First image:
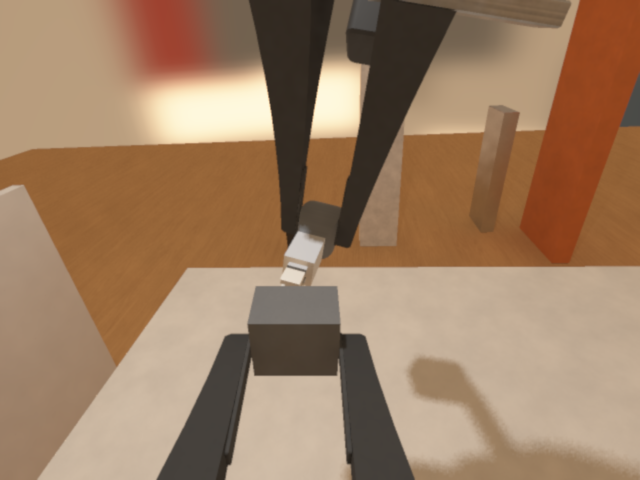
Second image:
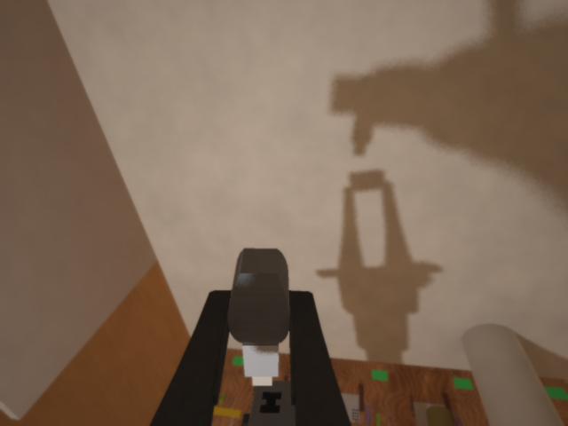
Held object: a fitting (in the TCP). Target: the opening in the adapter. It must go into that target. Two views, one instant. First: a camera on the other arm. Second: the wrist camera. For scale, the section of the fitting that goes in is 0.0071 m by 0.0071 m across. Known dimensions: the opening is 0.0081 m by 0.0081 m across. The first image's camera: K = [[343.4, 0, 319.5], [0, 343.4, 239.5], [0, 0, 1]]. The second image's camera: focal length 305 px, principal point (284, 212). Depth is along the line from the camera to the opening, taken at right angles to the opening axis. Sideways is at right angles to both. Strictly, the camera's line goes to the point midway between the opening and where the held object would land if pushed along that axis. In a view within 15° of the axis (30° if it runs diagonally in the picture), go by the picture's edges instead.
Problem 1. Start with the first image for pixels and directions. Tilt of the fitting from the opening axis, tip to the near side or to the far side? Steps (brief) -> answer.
Tip at (288, 289)
50 mm back along its center line: (322, 221)
If it were straight, that would be at (295, 220)
The difference has a component of 3.5 px to the near side
At about 1.86 px/mm, that's 3.5 / 1.86 = 1.9 mm
Its rear end leans asin(1.9 / 50) = 2° that way, so its tip points to the far side
Answer: Far side
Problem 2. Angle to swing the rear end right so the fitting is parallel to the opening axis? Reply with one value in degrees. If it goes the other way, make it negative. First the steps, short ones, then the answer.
Tip at (288, 289)
50 mm back along its center line: (322, 221)
If it were straight, that would be at (295, 220)
The difference has a component of 26.2 px right
At about 2.12 px/mm, that's 26.2 / 2.12 = 12.4 mm
Its rear end leans asin(12.4 / 50) = 14° that way, so its tip points left
Answer: -14
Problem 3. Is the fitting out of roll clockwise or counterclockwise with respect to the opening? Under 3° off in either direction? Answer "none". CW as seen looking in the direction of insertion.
Counterclockwise
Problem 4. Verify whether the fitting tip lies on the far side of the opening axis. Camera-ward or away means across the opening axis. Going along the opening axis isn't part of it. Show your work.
The first image: tip at (288, 289), opening at (285, 312)
The second image: tip at (262, 376), opening at (270, 402)
Let g be the gap along the axis, d the offset away from the first image's camera, and s the offset to the right in the first image
s ≈ 0.2 mm
In the first image it looks 8.2 mm out along the axis: 0.69 g - 0.72 d = 8.2
In the second image it looks 8.9 mm out along the axis: 0.52 g + 0.76 d - 0.39 s = 8.9
Solving: g = 14.1 mm, d = 2.1 mm
Answer: Yes
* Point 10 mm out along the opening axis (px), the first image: (287, 291)
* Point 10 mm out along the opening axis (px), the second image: (264, 388)
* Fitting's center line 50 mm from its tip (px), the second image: (260, 282)
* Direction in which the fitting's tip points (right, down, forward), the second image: [-0.02, 0.84, 0.54]
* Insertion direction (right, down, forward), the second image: [0.22, 0.84, 0.49]
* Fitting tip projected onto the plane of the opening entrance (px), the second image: (271, 396)
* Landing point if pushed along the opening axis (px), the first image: (286, 317)
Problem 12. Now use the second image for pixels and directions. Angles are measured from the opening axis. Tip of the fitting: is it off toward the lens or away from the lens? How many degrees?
Away from the lens, 9°
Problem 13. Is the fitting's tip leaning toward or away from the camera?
It's leaning away from the camera.
